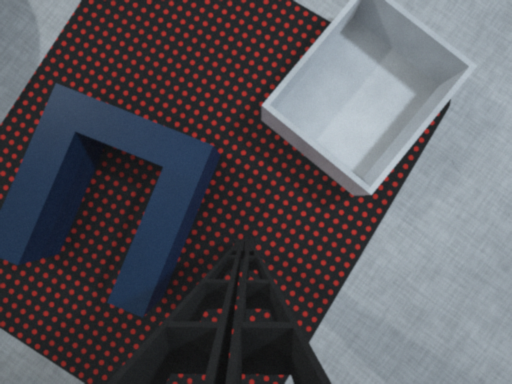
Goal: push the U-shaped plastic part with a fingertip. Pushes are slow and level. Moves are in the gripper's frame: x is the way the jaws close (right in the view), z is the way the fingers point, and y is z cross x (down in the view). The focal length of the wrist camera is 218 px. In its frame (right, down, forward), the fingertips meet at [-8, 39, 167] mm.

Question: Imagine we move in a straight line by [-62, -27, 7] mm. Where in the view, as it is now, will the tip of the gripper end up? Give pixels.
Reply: [165, 207]

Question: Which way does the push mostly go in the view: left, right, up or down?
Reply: left

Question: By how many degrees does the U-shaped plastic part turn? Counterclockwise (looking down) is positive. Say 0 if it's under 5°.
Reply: 0

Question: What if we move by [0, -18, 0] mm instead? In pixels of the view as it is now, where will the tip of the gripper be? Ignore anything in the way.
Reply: [244, 220]

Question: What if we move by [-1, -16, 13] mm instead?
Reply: [244, 217]
